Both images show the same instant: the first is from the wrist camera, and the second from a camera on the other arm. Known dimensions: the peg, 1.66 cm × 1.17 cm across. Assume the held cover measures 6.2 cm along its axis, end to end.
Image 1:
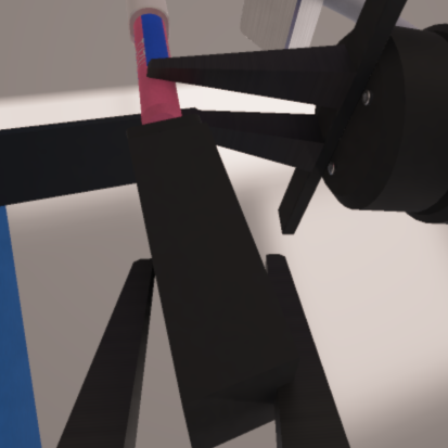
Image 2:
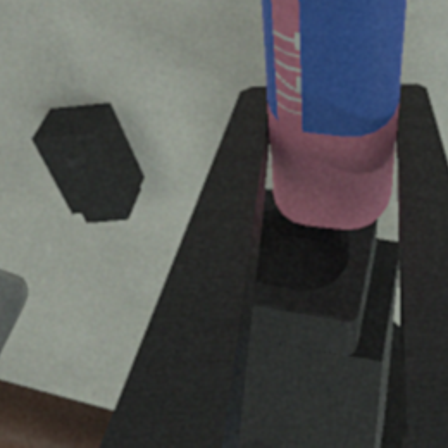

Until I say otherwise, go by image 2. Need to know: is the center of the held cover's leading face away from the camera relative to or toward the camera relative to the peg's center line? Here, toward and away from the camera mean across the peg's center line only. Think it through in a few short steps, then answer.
Image 2: leading end at (294, 246), peg at (333, 194)
Image 1: leading end at (167, 150), peg at (163, 128)
Let g be the gap along the axis, d the offset away from image 2's camera, and s the offset to the right in image 2
s ≈ -5.7 mm
In image 2 it looks 6.8 mm out along the axis: 0.53 g - 0.85 d - 0.04 s = 6.8
In image 1 it looks 0.3 mm across the axis (right is positive): -0.96 d - 0.27 s = 0.3
Solving: g = 14.5 mm, d = 1.3 mm
Final answer: away

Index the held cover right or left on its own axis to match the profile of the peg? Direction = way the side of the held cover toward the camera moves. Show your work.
Across its leading end, its midline runs from (220, 234) to (369, 258)
Matched to the peg, that would run from (219, 238) to (370, 255)
So it's rolled about 3° left
Final answer: right

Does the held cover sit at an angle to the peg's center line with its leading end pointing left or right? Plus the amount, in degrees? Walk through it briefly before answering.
Leading end at (294, 246)
50 mm back along its center line: (293, 427)
If it were straight, that would be at (300, 395)
The difference has a component of 6.7 px left
At about 5.57 px/mm, that's 6.7 / 5.57 = 1.2 mm
Its tail end leans asin(1.2 / 50) = 1° that way, so its leading end points right
Final answer: 1° right

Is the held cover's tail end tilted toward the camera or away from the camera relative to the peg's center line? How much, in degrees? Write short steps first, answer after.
Leading end at (294, 246)
50 mm back along its center line: (293, 427)
If it were straight, that would be at (300, 395)
The difference has a component of 32.3 px toward the camera
At about 6.56 px/mm, that's 32.3 / 6.56 = 4.9 mm
Its tail end leans asin(4.9 / 50) = 6° that way, so its leading end points away from the camera
Final answer: 6° toward

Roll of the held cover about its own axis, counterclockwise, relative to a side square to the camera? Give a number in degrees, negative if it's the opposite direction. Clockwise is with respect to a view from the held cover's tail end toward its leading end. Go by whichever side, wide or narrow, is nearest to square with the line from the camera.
16

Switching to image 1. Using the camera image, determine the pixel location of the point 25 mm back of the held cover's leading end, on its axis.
(189, 228)

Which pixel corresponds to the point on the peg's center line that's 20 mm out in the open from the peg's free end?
(170, 180)

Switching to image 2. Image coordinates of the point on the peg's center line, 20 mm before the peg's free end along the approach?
(332, 270)

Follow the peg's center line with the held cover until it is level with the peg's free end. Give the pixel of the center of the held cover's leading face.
(292, 189)

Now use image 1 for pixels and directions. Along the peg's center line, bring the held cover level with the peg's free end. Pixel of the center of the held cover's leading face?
(162, 114)
